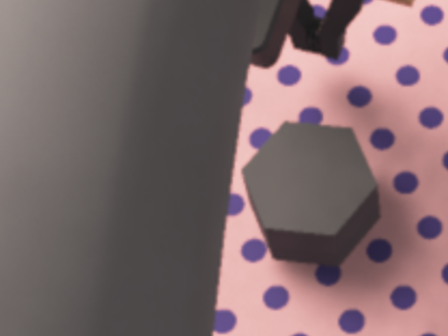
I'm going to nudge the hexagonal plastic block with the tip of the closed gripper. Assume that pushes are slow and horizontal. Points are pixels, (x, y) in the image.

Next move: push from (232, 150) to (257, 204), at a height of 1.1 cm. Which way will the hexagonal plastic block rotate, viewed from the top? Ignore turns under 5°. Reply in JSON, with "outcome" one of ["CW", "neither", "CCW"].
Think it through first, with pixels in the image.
In the image, it goes mostly down.
The center of mass is at (312, 194). Projected to the push's height, it's at (313, 199).
The push's line passes left of the center of mass.
Pushing down, left of the center of mass, turns it counterclockwise.
Answer: {"outcome": "CCW"}
